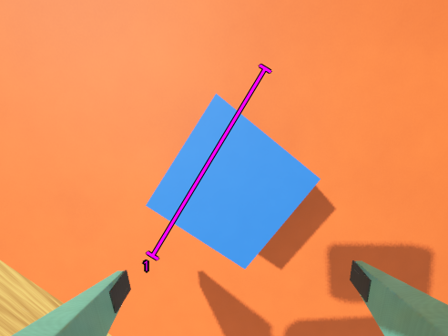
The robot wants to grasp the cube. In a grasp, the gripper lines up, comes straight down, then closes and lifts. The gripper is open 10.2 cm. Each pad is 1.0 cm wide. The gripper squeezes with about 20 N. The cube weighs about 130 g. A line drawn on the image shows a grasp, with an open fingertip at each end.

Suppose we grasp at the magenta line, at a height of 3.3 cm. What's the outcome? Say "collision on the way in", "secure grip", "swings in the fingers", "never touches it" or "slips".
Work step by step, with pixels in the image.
Open fingertips: (152, 255) and (265, 68)
Way in: clear.
The fingers overlap it by 1.9 cm from their tips.
Width at the pads: 5.1 cm
Once gripped, the pads press on it head-on.
Weight: about 130 g
Center of mass: (232, 180), 1.5 cm horizontally from the middle of where it's gripped
The pads can hold that.
Answer: secure grip
